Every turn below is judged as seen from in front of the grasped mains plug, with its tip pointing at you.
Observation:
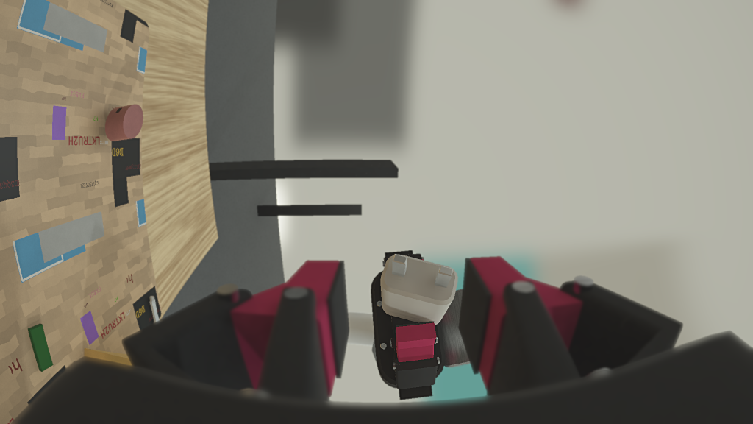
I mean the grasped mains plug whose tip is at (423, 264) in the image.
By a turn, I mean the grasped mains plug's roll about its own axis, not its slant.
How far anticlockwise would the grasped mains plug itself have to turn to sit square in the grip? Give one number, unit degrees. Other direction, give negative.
22
